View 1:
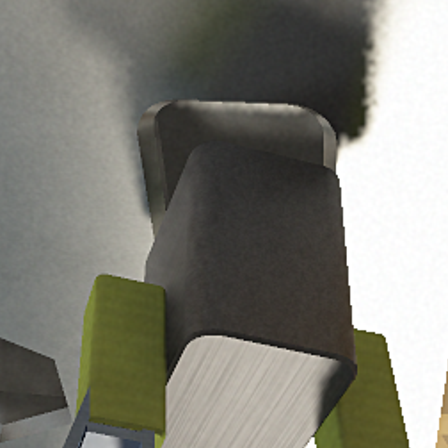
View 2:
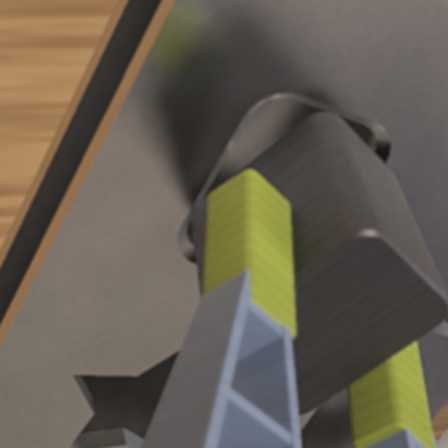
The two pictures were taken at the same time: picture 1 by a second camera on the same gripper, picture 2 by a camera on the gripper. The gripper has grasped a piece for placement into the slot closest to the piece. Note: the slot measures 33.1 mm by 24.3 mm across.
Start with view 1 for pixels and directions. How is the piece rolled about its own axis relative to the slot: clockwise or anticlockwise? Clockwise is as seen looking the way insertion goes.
clockwise
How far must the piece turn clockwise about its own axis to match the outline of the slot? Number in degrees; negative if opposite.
-22
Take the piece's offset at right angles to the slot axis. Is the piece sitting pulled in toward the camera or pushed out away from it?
Pushed out away from the camera, 1.8 mm.
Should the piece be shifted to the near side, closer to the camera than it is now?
Yes
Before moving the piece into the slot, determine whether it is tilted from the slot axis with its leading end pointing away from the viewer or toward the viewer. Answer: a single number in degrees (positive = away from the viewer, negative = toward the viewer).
+1
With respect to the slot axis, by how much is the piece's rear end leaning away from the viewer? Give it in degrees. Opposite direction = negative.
-1
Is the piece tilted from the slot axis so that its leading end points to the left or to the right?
left
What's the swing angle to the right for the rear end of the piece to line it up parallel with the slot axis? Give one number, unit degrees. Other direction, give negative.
-8
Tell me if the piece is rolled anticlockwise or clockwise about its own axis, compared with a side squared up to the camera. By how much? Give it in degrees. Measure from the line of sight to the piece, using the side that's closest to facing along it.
19 deg clockwise
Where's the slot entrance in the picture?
(239, 198)
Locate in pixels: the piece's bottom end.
(238, 224)
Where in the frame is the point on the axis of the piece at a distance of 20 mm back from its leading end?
(238, 332)
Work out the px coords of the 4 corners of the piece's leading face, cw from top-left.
(200, 135), (344, 171), (270, 300), (143, 272)
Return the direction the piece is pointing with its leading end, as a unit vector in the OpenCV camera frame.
[0.04, -0.75, 0.66]
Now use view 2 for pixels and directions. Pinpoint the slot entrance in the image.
(283, 195)
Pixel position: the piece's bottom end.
(293, 199)
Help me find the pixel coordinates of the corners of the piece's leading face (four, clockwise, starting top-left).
(185, 214), (325, 104), (400, 184), (265, 283)
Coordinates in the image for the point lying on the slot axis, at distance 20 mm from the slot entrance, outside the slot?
(316, 271)
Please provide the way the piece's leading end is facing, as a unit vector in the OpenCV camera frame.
[-0.12, -0.57, 0.82]
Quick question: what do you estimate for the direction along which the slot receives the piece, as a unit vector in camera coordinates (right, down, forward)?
[-0.24, -0.61, 0.76]
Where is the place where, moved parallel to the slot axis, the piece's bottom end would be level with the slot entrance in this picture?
(287, 186)
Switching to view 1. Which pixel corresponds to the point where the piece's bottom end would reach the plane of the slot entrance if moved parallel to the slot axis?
(241, 207)
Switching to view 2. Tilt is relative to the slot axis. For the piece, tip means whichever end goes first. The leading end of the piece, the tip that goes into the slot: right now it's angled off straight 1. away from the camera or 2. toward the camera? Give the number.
1
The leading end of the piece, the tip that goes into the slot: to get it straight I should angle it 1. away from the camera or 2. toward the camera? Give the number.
2
